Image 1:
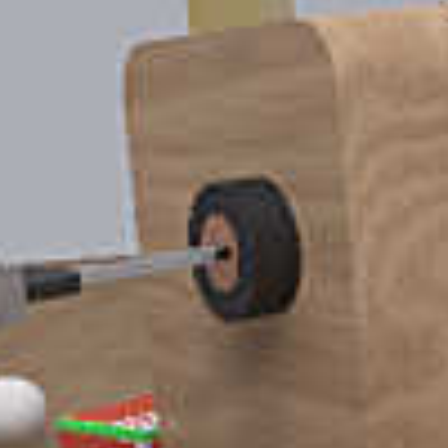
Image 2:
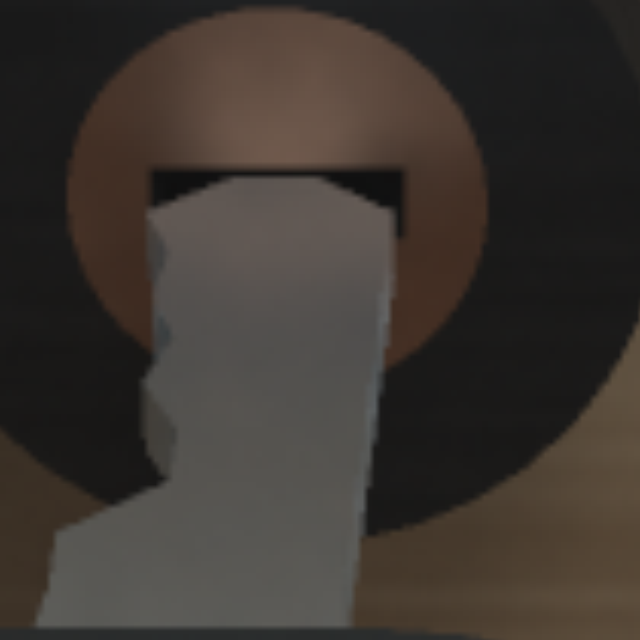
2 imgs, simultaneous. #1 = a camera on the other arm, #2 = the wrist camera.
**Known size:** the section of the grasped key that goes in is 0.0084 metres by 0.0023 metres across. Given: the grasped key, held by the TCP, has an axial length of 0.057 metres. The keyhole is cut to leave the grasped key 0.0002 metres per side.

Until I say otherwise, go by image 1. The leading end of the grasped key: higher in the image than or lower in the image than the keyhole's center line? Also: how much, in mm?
0.0 mm
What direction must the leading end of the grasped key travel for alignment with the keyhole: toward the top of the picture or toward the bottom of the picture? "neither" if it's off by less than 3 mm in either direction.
neither
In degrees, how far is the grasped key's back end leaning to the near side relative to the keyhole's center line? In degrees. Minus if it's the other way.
-0.1
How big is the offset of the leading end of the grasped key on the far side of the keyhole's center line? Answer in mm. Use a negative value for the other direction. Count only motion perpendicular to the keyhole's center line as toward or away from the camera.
0.0
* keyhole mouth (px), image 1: (220, 252)
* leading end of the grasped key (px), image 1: (219, 253)
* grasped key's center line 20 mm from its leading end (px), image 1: (121, 268)
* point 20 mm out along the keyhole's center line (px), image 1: (122, 267)
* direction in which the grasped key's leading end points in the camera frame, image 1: [0.92, -0.16, 0.35]
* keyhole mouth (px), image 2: (277, 203)
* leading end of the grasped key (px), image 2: (276, 206)
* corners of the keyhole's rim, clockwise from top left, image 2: (148, 167), (404, 167), (405, 239), (151, 239)
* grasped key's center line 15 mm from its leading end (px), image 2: (235, 410)
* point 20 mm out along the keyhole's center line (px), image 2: (221, 481)
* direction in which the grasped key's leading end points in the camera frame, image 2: [0.00, -0.32, 0.95]
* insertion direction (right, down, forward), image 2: [0.00, -0.32, 0.95]
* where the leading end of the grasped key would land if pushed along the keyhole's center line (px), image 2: (276, 204)
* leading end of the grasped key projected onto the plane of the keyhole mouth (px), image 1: (220, 252)
